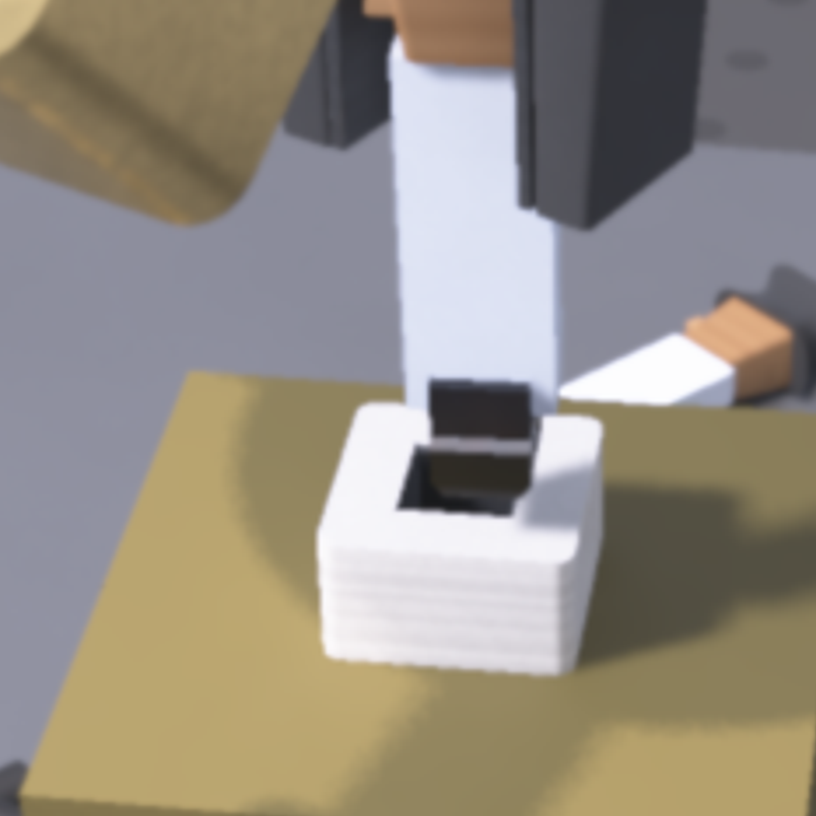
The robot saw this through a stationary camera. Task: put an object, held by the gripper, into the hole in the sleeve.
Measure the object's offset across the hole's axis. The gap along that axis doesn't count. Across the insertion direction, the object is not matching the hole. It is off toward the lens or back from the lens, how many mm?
Toward the lens, 6.4 mm.
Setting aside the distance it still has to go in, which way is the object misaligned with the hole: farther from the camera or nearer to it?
Nearer
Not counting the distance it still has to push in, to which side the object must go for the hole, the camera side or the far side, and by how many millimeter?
To the far side, 6.4 mm.
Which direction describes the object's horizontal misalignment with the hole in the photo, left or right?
Right
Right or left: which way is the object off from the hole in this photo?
It's off to the right.
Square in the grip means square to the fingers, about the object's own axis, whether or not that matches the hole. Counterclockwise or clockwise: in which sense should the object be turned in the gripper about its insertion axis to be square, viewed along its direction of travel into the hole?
Clockwise
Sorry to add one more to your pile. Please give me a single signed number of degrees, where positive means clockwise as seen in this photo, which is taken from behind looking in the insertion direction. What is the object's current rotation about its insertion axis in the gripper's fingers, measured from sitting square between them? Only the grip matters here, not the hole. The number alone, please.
-28
